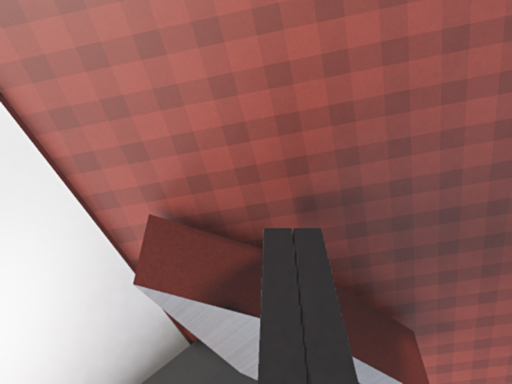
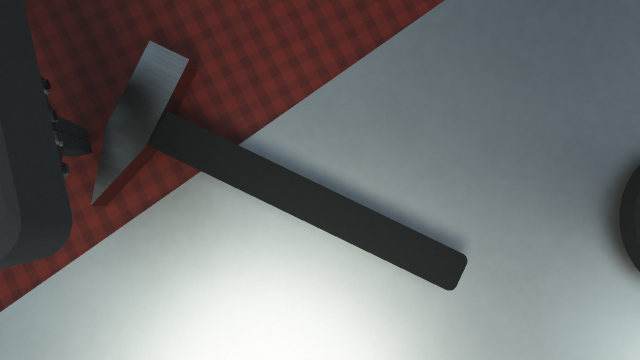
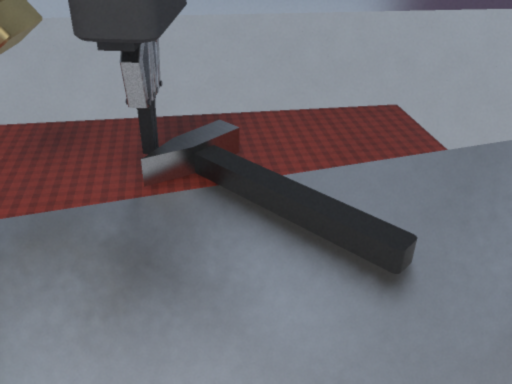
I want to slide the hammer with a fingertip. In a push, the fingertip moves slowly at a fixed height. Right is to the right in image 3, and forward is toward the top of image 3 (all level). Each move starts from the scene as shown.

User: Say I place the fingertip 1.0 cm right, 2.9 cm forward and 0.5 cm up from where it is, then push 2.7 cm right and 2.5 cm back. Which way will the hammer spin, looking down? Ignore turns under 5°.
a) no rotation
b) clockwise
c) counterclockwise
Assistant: a

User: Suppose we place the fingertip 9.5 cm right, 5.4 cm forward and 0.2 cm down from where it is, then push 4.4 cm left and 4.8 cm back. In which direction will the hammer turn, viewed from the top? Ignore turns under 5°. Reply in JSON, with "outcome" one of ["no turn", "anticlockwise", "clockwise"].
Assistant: {"outcome": "no turn"}

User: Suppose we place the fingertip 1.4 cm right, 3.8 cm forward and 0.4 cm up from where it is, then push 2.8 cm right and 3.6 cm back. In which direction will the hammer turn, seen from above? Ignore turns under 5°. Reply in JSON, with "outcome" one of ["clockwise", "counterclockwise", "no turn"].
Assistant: {"outcome": "no turn"}

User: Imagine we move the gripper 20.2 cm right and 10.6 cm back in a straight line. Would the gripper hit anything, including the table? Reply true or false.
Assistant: true
